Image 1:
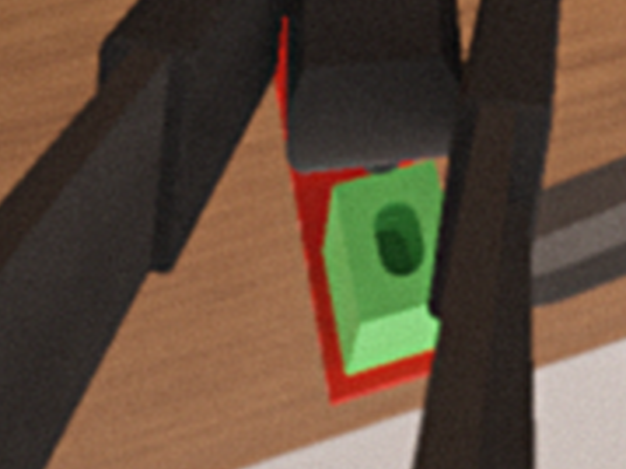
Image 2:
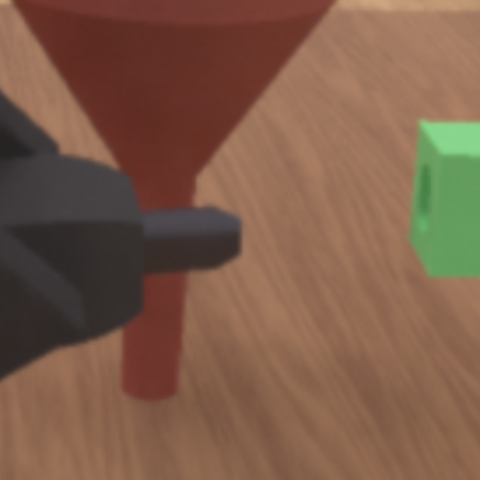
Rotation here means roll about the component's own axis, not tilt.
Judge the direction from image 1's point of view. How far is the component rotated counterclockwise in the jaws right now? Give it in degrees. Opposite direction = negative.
15.3

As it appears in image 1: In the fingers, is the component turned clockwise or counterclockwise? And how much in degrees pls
15.3° counterclockwise

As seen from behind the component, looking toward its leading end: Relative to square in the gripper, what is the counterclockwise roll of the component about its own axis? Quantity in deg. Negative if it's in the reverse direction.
15.3
